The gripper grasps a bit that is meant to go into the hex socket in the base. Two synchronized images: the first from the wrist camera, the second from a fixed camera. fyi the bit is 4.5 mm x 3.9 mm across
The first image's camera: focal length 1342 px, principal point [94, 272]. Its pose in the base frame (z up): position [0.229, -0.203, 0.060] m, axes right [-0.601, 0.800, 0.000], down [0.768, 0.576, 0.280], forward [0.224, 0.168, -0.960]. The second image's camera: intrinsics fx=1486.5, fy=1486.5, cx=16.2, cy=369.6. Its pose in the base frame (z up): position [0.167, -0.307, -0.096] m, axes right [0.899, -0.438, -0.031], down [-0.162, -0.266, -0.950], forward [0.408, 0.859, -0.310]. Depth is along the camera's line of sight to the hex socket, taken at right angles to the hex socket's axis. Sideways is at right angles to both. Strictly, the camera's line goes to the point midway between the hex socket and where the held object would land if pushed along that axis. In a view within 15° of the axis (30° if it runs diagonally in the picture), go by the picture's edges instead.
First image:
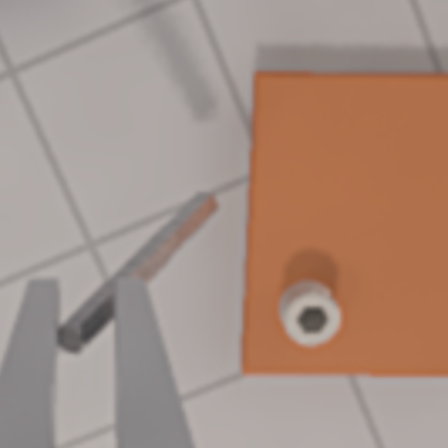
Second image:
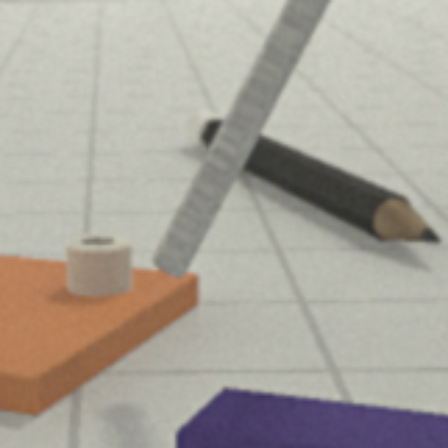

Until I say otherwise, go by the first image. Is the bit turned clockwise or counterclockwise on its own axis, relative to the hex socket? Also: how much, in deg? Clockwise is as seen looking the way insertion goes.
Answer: Hard to tell from this view: somewhere between 5° clockwise and 25° counterclockwise. I'd look again from closer, or from another side.
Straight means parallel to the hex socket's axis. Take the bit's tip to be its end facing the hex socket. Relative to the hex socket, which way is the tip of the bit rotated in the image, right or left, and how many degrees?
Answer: Right, 27 degrees
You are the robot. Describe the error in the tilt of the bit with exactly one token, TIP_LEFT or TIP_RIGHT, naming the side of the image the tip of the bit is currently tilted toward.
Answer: TIP_RIGHT
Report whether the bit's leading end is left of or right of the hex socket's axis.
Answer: Left
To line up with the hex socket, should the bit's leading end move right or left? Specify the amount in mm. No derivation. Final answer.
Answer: Right, 8 mm
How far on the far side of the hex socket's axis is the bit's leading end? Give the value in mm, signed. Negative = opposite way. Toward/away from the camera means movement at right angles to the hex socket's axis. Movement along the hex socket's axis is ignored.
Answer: -25
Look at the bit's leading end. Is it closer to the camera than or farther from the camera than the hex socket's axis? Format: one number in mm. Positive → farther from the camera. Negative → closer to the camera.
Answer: -25
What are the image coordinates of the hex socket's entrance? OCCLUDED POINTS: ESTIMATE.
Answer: [312, 319]
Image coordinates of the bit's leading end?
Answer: [206, 203]
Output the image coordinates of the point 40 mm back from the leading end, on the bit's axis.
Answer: [95, 315]
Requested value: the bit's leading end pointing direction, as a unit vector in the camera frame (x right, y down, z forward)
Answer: [0.43, -0.40, 0.81]
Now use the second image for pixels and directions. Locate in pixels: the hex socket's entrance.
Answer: [98, 241]
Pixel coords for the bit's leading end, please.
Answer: [166, 269]
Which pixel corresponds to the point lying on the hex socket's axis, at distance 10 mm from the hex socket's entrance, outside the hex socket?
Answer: [97, 167]
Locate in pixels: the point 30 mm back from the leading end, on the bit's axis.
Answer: [289, 36]
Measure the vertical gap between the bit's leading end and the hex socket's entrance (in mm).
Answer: 2 mm
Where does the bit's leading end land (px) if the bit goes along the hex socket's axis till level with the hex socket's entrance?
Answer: [166, 288]
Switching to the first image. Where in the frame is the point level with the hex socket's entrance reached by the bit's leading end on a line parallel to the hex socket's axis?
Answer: [205, 200]
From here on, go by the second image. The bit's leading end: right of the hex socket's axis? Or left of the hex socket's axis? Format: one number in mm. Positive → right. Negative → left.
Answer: 8
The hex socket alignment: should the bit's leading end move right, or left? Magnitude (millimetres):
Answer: Left, 8 mm
